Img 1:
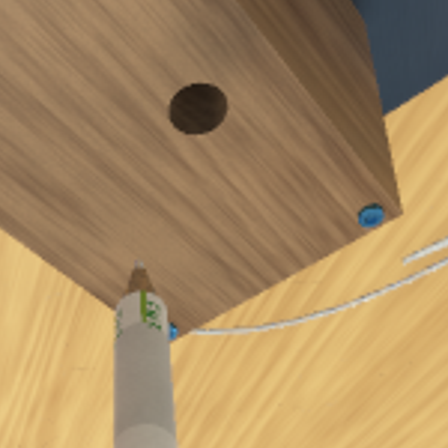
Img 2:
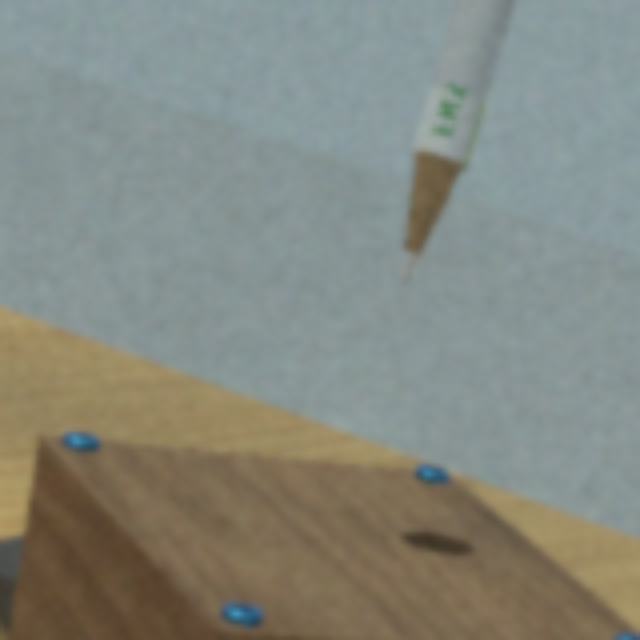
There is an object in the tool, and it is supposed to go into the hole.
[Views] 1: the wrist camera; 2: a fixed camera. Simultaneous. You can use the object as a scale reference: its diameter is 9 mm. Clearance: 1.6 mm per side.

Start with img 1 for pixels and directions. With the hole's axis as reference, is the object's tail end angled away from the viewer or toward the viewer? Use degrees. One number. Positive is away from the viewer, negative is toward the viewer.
-22

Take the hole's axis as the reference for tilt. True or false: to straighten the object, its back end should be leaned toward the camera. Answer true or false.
false

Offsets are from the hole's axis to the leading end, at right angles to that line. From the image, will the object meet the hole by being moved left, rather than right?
No
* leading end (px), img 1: (139, 260)
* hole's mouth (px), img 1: (198, 109)
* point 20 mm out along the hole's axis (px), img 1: (204, 183)
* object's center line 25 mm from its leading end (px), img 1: (141, 330)
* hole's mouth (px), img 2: (438, 543)
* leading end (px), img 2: (402, 285)
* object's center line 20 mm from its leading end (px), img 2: (439, 161)
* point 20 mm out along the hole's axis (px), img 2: (461, 420)
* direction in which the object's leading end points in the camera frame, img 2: [-0.28, 0.96, -0.03]
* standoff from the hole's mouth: 3.8 cm
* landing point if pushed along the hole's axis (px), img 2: (360, 522)
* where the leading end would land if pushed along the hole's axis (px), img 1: (132, 113)

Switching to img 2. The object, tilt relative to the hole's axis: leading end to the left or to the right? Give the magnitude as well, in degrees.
6° left
